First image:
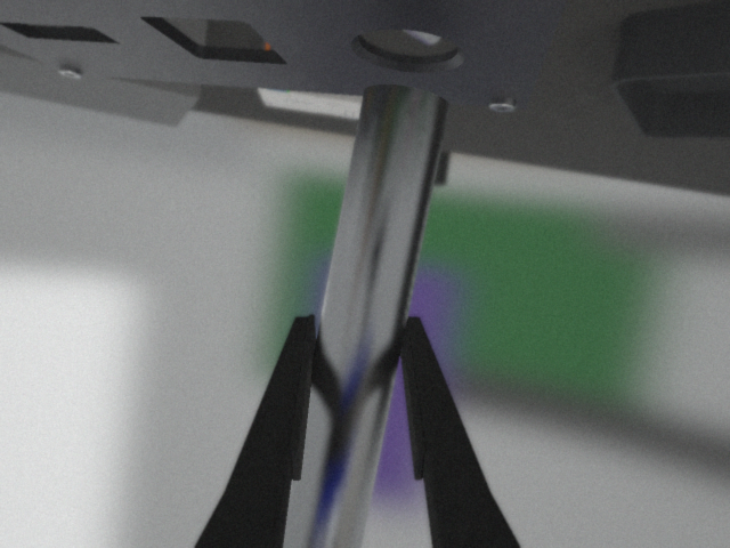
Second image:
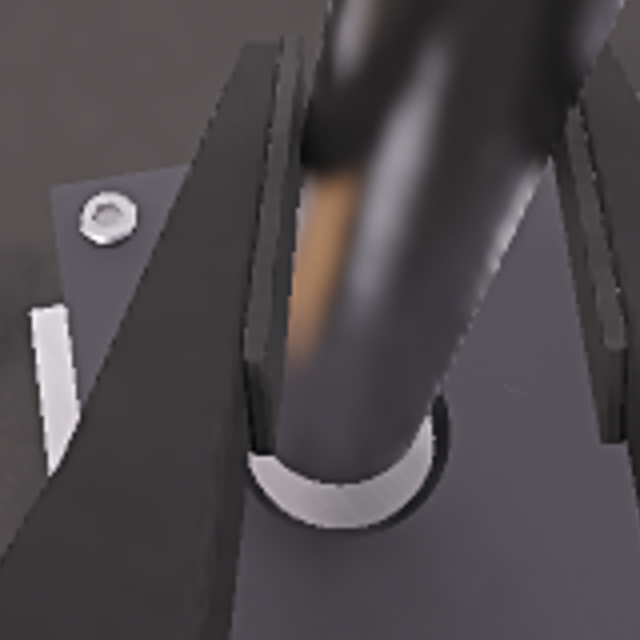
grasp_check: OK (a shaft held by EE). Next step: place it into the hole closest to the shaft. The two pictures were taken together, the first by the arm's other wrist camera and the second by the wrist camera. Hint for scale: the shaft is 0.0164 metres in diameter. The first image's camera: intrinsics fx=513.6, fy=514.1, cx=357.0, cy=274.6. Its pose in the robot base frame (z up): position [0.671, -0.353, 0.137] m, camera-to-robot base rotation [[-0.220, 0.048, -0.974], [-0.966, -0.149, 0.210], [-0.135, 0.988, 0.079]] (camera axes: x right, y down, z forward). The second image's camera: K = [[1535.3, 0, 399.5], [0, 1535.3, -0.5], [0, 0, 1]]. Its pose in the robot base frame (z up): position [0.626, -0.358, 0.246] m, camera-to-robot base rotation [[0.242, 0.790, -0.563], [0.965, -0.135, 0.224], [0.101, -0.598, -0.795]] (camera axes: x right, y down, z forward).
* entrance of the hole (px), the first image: [407, 53]
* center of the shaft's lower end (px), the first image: [406, 100]
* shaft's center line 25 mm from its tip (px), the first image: [380, 231]
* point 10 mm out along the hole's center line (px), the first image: [399, 107]
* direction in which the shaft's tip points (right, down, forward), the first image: [0.19, -0.98, -0.06]
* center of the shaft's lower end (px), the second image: [337, 397]
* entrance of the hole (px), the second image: [341, 427]
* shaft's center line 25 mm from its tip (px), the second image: [376, 281]
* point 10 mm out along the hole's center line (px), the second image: [349, 386]
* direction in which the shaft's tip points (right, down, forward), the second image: [-0.16, 0.58, 0.80]
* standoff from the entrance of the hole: 0.9 cm
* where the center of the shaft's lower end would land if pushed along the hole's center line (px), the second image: [331, 431]
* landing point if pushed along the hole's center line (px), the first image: [413, 53]
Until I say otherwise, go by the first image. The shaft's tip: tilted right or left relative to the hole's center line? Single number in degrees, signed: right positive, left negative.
+3
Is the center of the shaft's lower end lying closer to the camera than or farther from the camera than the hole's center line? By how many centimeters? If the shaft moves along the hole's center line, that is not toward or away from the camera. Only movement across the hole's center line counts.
0.0 cm
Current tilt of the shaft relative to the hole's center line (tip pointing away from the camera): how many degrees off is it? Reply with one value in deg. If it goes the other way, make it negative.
+1
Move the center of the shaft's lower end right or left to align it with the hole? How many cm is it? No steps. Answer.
0.1 cm left
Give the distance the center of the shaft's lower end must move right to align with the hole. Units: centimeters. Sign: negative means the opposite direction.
-0.1
